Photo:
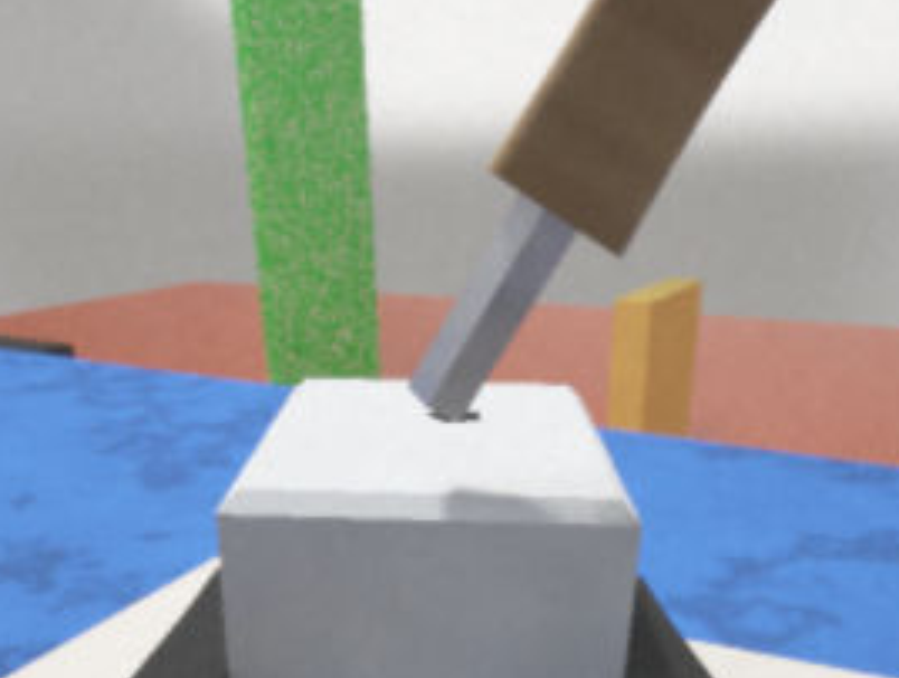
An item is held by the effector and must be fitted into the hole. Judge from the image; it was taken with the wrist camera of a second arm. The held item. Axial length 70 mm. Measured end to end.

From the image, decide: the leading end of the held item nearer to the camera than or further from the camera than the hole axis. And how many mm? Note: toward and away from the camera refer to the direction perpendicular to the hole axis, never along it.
19.1 mm nearer
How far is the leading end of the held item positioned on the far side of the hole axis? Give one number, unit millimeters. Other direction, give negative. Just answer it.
-19.1
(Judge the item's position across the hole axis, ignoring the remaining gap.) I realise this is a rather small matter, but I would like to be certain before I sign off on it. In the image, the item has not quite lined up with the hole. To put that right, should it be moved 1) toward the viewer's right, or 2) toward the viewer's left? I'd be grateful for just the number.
1
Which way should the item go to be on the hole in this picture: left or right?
right
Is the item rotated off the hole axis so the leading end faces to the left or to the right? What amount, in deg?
29 degrees left
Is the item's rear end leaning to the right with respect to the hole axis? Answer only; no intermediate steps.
Yes
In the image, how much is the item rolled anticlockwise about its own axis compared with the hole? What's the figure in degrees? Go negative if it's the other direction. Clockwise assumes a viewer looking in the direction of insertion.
0
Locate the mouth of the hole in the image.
(455, 415)
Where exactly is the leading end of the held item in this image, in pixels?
(435, 404)
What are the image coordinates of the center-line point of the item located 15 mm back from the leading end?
(563, 192)
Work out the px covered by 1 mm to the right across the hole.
11.5
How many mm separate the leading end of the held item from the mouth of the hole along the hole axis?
5.8 mm
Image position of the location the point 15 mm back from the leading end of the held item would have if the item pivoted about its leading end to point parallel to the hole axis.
(441, 153)
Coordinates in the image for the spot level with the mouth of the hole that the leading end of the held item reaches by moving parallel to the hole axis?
(433, 487)
